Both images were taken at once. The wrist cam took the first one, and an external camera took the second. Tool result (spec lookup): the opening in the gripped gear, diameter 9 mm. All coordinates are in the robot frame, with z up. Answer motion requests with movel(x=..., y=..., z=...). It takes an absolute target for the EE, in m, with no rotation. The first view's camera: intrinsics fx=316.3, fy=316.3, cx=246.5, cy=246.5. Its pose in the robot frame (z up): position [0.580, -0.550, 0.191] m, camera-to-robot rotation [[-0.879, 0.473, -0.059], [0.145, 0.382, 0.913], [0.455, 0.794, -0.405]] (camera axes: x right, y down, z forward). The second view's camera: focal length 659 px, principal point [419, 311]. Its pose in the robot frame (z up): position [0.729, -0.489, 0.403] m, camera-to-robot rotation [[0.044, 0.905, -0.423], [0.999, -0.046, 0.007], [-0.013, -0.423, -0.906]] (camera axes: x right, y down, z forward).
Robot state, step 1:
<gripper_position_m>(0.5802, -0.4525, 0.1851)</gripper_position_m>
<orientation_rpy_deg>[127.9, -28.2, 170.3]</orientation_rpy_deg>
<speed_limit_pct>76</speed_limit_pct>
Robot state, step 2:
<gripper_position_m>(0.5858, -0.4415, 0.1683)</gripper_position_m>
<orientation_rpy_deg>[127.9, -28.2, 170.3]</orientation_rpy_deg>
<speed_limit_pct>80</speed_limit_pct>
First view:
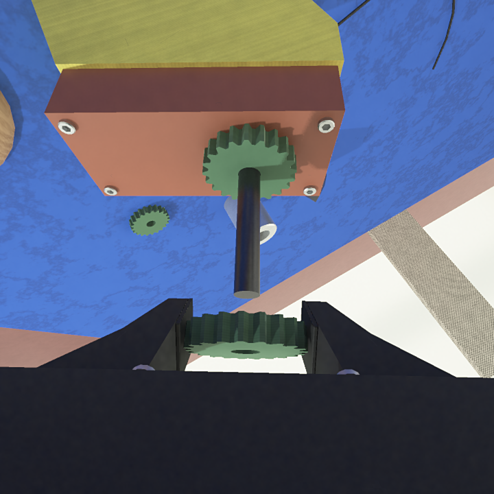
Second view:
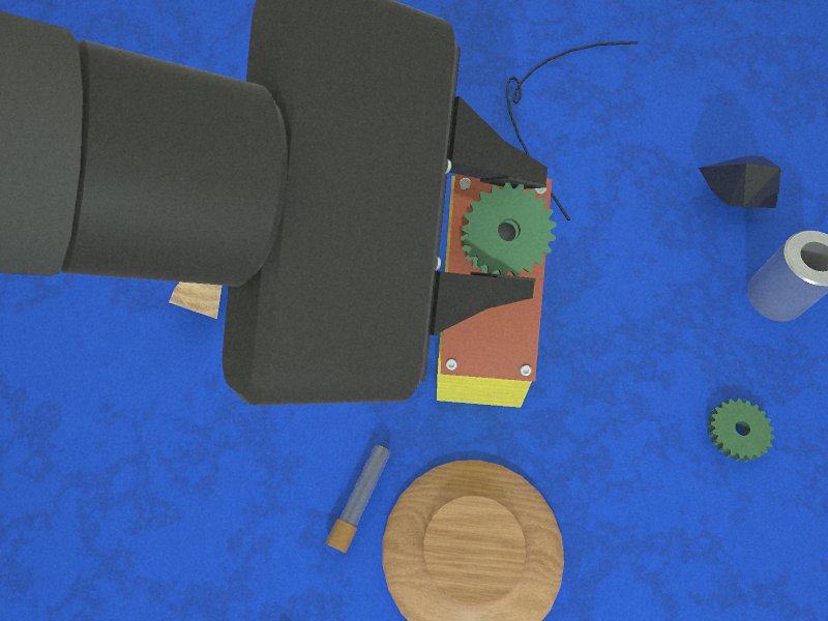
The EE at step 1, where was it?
(0.5802, -0.4525, 0.1851)

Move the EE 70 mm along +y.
movel(x=0.5858, y=-0.3715, z=0.1683)

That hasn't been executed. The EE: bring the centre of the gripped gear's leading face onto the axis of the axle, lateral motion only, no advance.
movel(x=0.5858, y=-0.4415, z=0.1683)
